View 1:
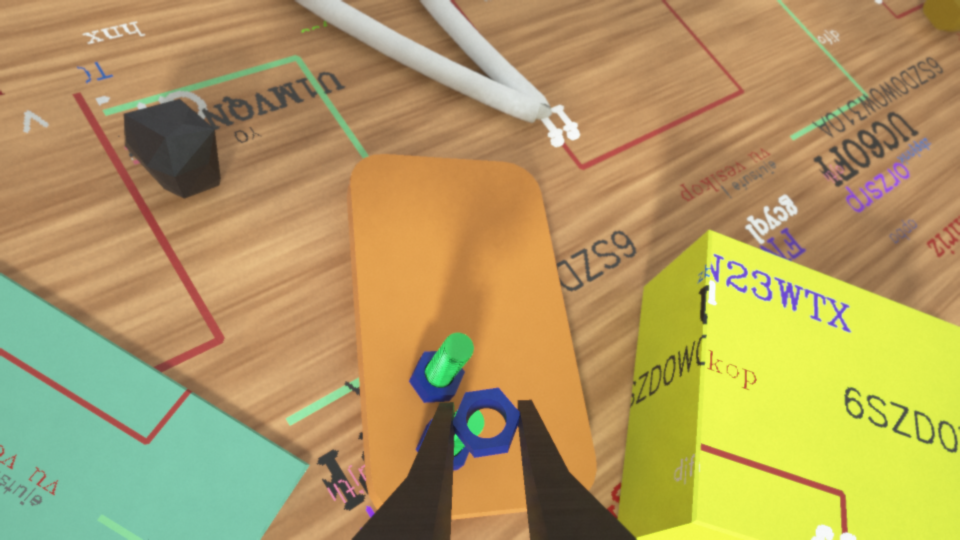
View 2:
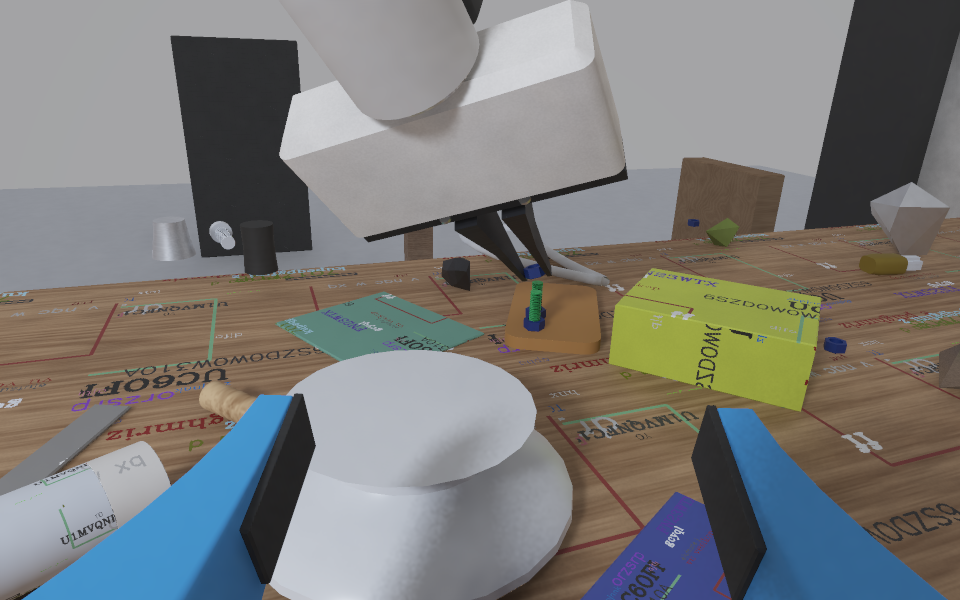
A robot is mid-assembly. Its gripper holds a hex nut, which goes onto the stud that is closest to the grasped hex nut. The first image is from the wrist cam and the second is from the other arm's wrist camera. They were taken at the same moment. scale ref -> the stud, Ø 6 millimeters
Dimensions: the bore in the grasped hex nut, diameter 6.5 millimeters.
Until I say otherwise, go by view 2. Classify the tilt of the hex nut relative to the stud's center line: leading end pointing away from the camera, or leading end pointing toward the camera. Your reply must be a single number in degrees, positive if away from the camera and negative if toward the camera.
-4
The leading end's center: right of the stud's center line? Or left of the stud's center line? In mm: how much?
Left, 0.5 mm
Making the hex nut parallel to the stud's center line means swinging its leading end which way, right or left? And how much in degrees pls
Left, 18 degrees
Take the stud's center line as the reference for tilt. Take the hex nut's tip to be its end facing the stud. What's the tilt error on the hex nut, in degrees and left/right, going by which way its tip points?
18° right
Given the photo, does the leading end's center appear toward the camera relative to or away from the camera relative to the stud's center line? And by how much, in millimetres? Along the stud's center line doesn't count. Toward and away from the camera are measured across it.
Toward, 3.7 mm
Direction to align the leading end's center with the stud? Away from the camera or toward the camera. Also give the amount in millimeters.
Away, 3.7 mm
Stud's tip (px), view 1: (469, 420)
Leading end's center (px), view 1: (486, 427)
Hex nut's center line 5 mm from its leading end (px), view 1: (486, 418)
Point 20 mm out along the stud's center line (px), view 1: (505, 386)
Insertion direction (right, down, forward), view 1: [-0.30, 0.45, 0.84]
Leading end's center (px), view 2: (536, 275)
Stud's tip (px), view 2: (536, 291)
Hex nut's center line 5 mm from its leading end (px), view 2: (533, 266)
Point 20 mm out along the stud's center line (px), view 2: (538, 253)
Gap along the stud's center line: 9.5 mm
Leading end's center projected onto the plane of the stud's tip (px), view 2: (535, 293)
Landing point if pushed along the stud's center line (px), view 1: (470, 441)
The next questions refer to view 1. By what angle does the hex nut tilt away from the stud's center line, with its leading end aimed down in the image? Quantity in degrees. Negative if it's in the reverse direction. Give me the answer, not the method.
1
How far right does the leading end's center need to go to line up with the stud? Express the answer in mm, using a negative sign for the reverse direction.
-0.2
